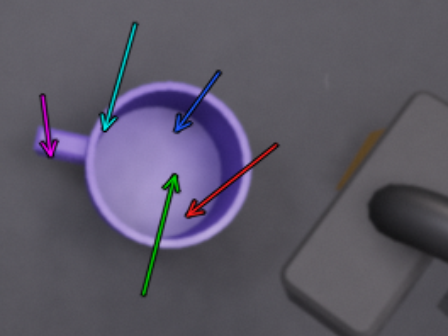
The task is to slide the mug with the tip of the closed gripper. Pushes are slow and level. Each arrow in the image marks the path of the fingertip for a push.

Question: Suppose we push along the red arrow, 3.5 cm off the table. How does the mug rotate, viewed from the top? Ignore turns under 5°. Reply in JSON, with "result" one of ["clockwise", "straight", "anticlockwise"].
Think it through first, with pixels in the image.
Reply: The push goes from (276, 145) to (188, 215).
In the image, it goes mostly left.
The center of mass is at (150, 166).
The push's line passes below the center of mass.
Pushing left, below the center of mass, turns it clockwise.
Answer: {"result": "clockwise"}
